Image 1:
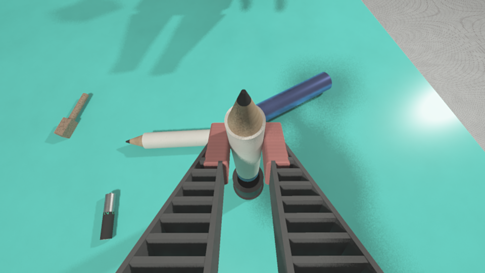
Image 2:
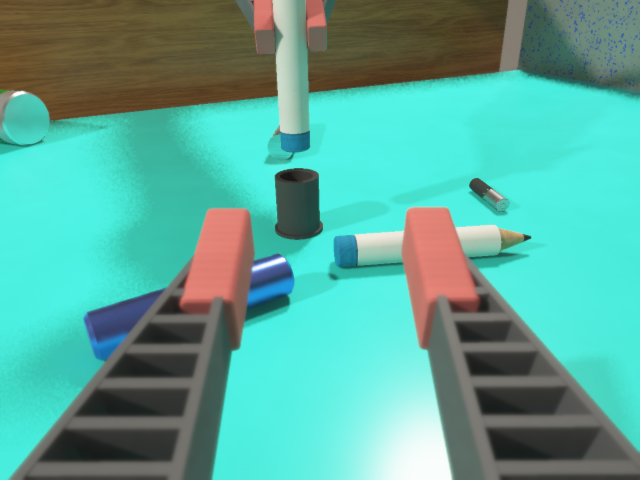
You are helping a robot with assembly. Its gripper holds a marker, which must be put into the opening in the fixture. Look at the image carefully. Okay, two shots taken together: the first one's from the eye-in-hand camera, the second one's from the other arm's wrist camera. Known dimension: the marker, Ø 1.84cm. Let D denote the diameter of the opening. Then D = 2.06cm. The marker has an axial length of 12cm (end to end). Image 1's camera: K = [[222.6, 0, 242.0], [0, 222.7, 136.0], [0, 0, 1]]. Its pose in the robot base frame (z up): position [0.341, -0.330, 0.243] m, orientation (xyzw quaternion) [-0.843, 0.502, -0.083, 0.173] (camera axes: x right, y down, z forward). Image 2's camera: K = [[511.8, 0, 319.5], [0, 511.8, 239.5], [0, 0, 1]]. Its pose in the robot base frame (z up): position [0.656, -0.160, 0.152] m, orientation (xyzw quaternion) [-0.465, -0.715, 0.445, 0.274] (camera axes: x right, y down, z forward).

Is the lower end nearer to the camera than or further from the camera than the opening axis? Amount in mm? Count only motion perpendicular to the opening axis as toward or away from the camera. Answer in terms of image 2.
Nearer, 1.3 mm

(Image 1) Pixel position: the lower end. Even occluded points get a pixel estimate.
[247, 171]

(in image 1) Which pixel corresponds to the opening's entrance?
[247, 176]

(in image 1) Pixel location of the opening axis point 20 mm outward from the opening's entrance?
[247, 172]

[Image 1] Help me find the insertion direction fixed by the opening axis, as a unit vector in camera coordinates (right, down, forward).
[0.03, 0.38, 0.93]

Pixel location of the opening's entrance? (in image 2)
[296, 175]

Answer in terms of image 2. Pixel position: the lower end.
[295, 148]

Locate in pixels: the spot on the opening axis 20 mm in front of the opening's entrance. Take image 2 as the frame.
[295, 145]

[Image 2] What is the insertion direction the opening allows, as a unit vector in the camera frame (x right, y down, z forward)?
[0.02, 0.89, 0.45]

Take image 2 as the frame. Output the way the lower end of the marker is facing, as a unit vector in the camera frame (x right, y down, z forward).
[0.02, 0.89, 0.45]

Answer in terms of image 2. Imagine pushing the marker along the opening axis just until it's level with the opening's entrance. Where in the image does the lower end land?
[296, 176]

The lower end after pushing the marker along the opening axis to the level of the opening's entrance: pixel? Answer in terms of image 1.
[247, 175]

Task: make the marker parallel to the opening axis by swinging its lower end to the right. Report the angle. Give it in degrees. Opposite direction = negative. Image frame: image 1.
0
